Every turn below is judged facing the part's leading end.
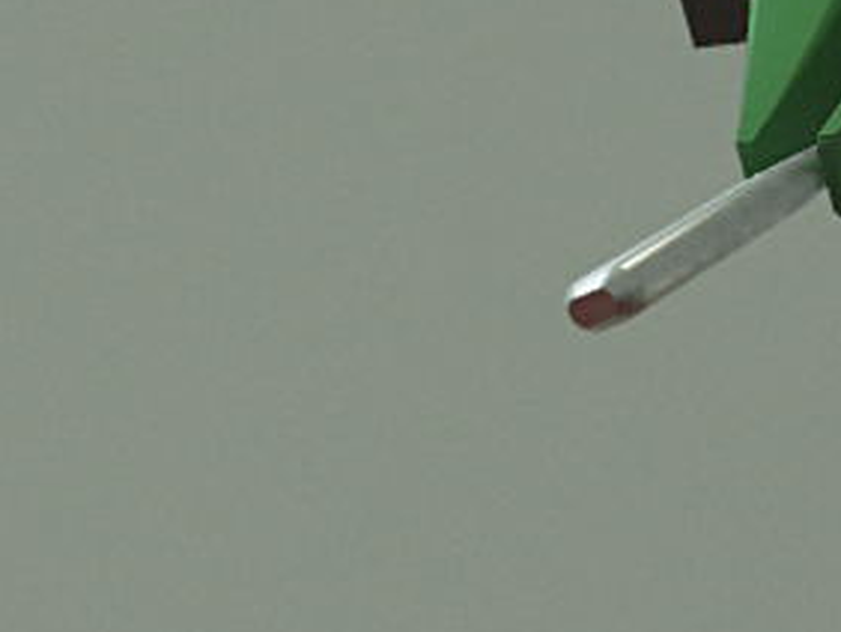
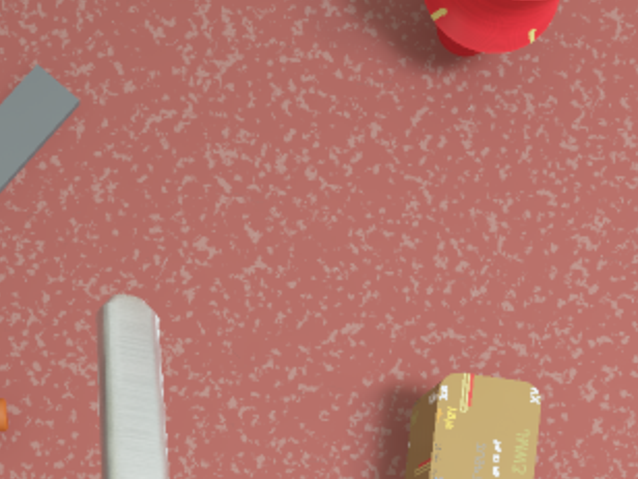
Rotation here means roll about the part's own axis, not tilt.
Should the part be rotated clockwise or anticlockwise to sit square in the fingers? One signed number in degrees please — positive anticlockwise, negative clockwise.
-20
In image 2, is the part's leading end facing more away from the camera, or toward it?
away
